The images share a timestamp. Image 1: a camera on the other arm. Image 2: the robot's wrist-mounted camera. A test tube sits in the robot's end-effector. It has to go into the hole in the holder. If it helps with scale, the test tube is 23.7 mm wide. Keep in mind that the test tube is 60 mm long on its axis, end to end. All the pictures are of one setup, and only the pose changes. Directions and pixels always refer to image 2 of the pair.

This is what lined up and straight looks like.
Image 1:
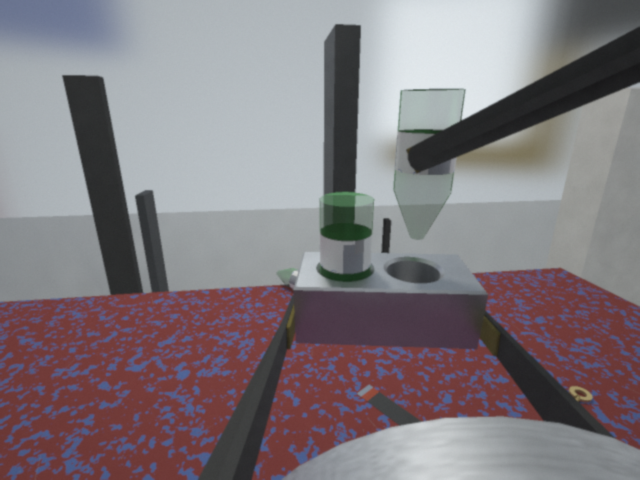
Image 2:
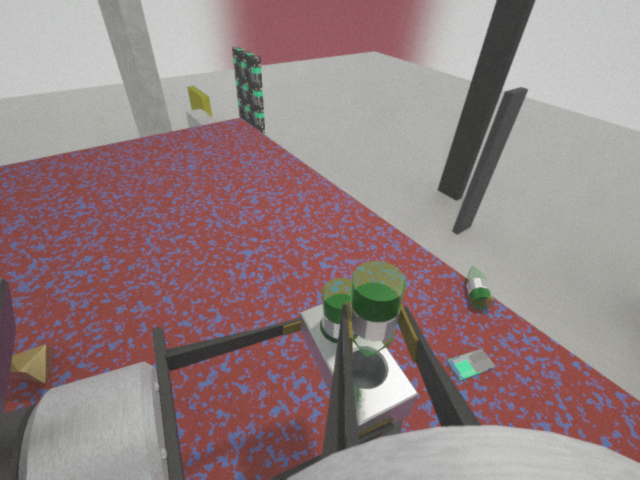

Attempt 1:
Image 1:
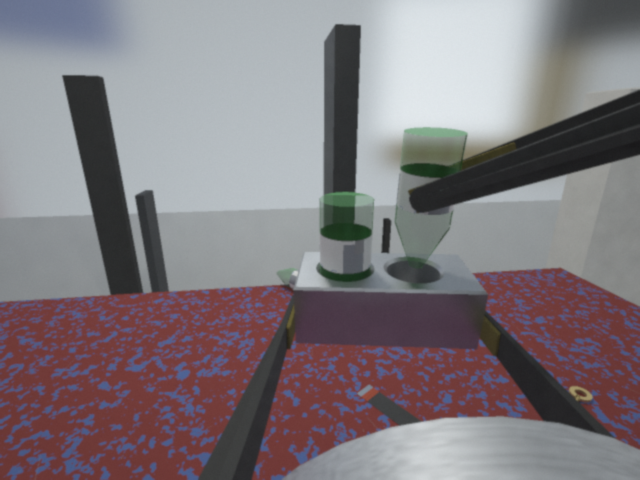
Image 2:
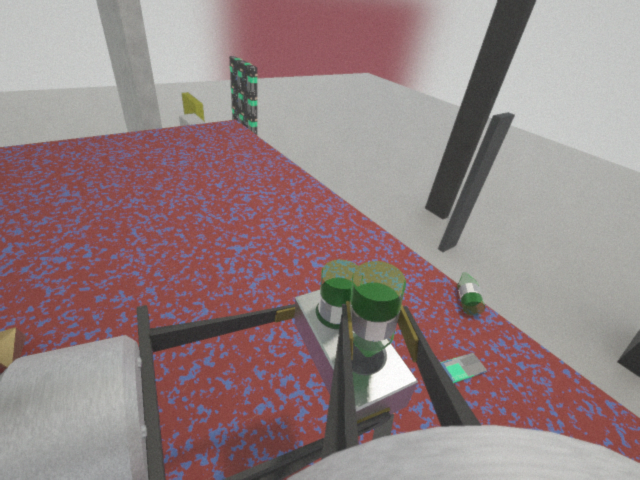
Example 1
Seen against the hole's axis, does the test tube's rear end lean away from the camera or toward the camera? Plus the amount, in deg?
toward, 4°
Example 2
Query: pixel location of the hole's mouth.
(363, 352)
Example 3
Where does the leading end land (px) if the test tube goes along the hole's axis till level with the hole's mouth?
(367, 353)
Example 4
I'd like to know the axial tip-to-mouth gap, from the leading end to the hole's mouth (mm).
0.9 mm

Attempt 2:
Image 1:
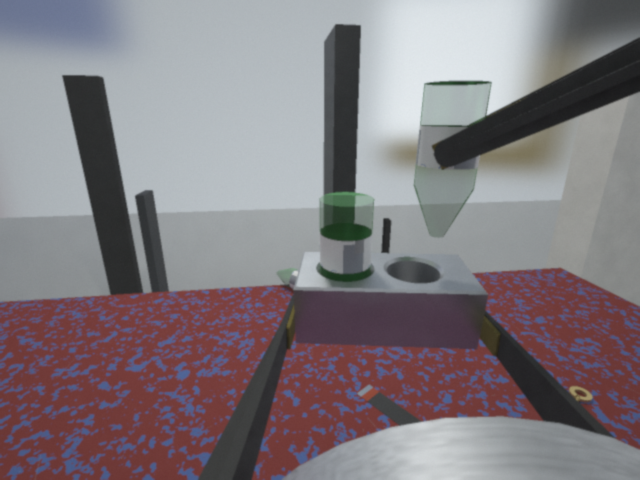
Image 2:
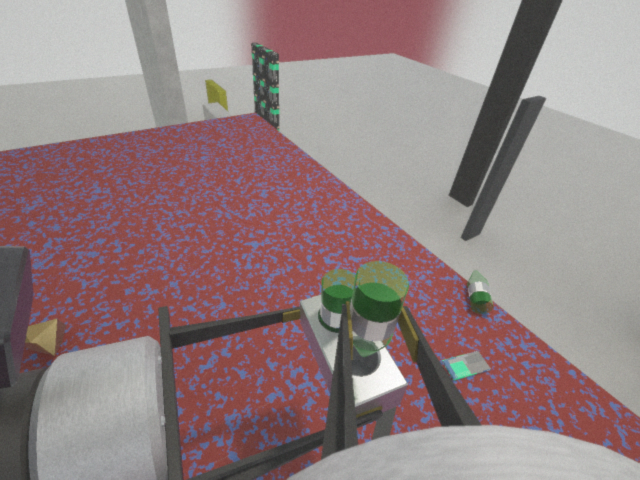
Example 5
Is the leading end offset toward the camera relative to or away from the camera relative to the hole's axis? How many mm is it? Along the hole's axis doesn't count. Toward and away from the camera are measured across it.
toward, 7.8 mm
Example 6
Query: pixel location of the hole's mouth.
(359, 355)
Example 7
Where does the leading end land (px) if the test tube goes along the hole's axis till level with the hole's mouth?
(360, 367)
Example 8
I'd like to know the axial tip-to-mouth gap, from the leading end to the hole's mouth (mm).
17.9 mm
